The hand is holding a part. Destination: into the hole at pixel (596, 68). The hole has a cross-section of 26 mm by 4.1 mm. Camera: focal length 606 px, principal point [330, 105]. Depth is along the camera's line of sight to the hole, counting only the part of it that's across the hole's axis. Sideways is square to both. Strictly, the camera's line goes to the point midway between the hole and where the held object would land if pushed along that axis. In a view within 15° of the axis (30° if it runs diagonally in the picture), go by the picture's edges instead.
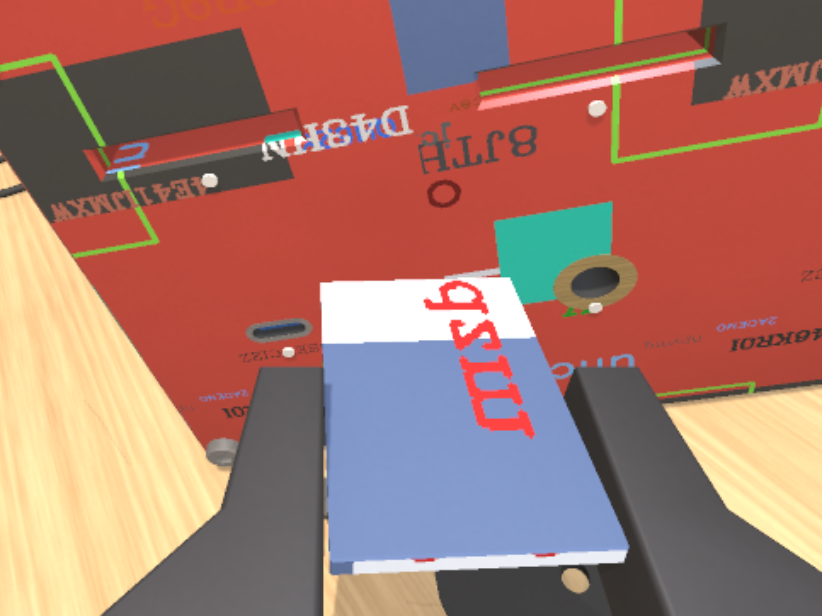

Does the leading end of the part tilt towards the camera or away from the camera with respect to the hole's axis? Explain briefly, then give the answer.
If it were straight, the part would be seen about 51° from end-on
It's seen about 43° from end-on
Its tail end leans 51 - 43 = 8° towards the camera, so its leading end points away from the camera
Answer: away
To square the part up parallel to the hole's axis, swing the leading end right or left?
right
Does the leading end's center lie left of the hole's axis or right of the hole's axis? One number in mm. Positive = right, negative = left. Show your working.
Leading end at [414, 285], hole at [596, 68]
Gap along the axis ≈ 7.5 mm
Pushed straight in, it lands at [408, 241]
Its miss has a component of 232.8 px left
Scale that way ≈ 8.18 px/mm
Offset = 232.8 / 8.18 = 28.5 mm
Answer: -28.5
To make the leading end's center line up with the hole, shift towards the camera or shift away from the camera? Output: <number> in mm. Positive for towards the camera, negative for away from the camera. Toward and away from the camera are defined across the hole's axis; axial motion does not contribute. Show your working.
Leading end at [414, 285], hole at [596, 68]
Gap along the axis ≈ 7.5 mm
Pushed straight in, it lands at [408, 241]
Its miss has a component of 108.7 px away from the camera
Scale that way ≈ 6.06 px/mm
Offset = 108.7 / 6.06 = 17.9 mm
Answer: 17.9
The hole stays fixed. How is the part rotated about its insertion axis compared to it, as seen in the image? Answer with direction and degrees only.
clockwise 13 degrees
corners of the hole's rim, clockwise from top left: [479, 76], [720, 28], [716, 60], [482, 104]
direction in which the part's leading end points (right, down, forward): [-0.04, -0.42, 0.91]
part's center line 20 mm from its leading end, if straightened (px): [437, 445]
